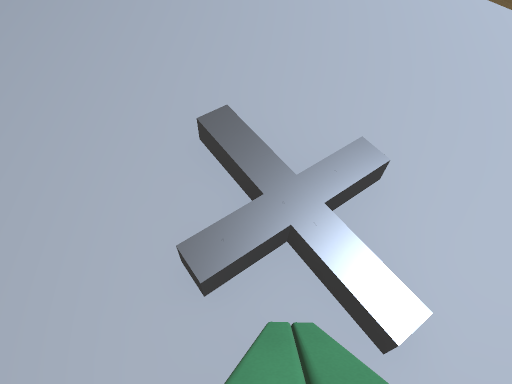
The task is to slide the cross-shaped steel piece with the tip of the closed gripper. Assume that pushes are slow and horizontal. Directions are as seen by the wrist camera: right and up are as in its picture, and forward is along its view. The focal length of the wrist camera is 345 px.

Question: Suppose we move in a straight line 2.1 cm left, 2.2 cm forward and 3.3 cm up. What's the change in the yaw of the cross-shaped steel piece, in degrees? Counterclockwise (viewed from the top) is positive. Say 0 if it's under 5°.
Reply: -21

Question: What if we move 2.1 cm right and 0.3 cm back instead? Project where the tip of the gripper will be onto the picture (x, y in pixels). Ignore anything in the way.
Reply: (359, 338)

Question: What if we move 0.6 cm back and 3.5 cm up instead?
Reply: (292, 224)
